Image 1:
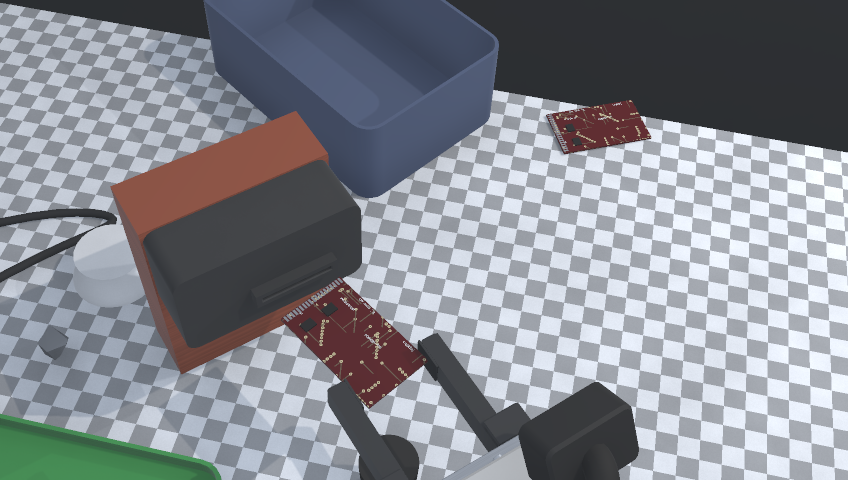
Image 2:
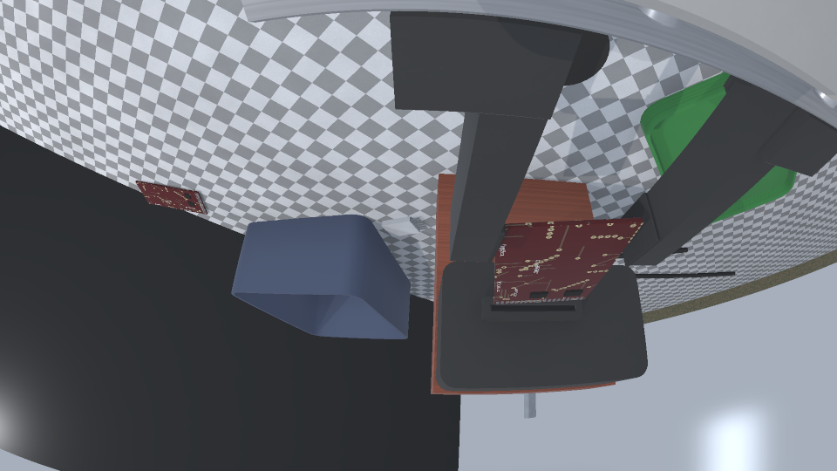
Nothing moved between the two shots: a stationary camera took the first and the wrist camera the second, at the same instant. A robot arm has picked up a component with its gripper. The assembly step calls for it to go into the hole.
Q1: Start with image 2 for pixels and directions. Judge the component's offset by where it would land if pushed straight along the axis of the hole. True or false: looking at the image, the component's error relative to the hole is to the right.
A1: False
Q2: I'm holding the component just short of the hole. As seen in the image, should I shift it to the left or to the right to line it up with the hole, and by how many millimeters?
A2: To the right, 1.4 mm
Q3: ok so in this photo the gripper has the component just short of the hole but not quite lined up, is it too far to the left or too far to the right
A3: too far to the left
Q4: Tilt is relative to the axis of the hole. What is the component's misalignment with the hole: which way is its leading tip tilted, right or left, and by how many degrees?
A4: Right, 11.0 degrees
